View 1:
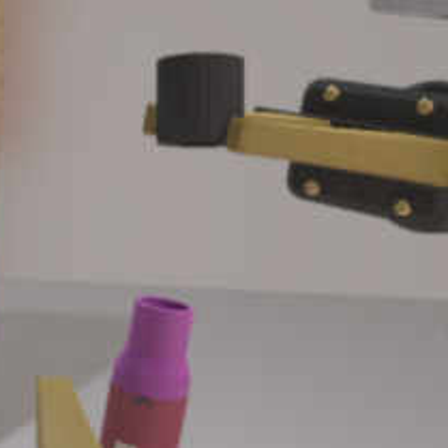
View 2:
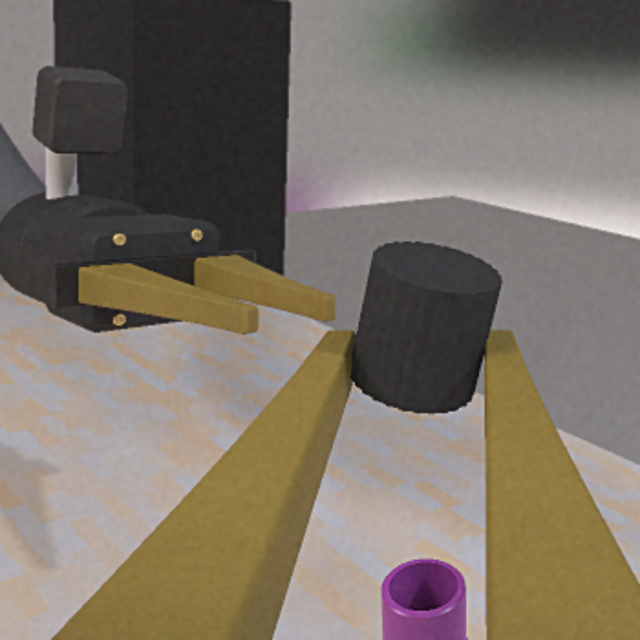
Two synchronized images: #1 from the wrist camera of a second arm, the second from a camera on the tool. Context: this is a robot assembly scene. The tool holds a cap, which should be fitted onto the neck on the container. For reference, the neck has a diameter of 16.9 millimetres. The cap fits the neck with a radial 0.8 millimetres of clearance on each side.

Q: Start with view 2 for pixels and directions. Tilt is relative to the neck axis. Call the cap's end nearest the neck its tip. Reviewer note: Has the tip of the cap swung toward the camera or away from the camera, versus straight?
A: The tip has swung 2° away from the camera.

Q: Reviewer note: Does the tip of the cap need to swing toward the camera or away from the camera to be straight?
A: The tip needs to swing 2° toward the camera.

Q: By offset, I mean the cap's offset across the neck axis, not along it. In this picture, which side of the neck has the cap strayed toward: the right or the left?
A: It has strayed toward the left.

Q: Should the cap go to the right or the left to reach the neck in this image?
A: The right
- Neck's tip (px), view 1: (165, 303)
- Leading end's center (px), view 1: (200, 143)
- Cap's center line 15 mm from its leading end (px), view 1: (200, 88)
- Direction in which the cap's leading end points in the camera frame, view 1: [-0.01, 1.00, -0.02]
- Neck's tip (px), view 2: (423, 585)
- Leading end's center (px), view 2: (412, 379)
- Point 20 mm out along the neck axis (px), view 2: (421, 497)
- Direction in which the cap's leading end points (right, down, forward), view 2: [-0.22, 0.94, 0.26]
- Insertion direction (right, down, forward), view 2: [0.00, 0.97, 0.25]
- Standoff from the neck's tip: 45 mm
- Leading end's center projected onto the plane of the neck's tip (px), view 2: (417, 588)
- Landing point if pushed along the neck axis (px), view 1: (169, 304)

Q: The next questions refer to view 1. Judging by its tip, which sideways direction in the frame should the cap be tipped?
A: Left

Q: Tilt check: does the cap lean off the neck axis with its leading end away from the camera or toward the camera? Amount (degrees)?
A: 8° toward

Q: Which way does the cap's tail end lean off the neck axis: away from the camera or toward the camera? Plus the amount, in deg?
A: 8° away
